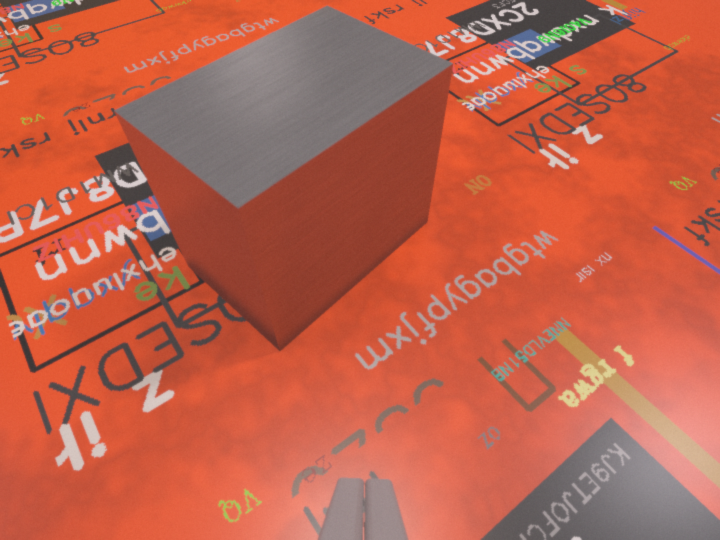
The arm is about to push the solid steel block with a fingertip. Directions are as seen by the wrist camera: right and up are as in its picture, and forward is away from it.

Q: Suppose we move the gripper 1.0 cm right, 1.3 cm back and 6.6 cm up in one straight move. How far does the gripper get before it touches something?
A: All the way
